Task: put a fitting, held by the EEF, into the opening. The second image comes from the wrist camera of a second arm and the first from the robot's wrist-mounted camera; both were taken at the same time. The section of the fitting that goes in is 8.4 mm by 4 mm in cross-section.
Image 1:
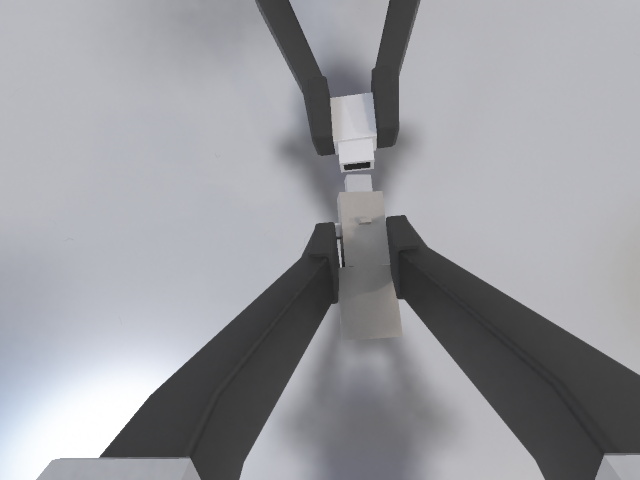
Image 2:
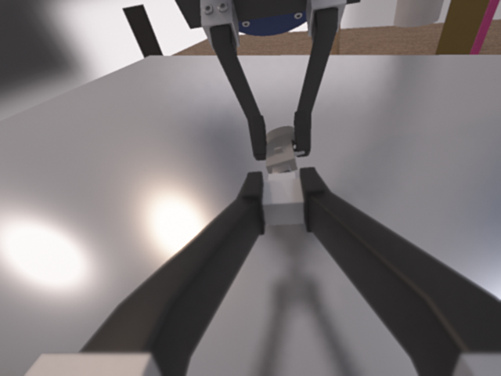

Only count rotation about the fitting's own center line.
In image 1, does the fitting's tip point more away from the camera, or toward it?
away
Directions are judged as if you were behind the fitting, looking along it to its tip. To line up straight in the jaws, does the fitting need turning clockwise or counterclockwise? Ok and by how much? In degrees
13 degrees counterclockwise
